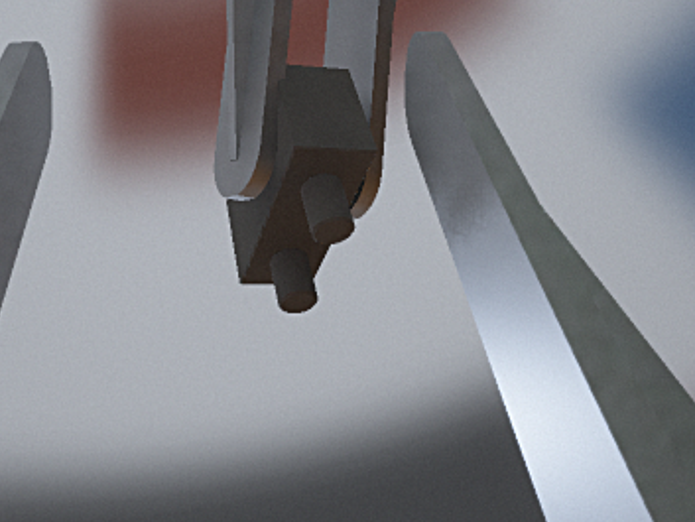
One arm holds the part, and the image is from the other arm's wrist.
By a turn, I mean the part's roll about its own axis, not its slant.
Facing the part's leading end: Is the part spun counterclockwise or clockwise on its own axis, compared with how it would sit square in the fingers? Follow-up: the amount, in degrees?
Counterclockwise, 14°

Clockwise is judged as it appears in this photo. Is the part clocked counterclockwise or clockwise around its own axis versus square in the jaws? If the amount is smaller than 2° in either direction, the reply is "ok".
Counterclockwise

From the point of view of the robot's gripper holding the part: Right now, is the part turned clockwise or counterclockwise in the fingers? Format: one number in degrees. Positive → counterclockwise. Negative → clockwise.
-14

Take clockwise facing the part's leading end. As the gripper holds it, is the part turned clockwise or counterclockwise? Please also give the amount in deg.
Counterclockwise, 14°
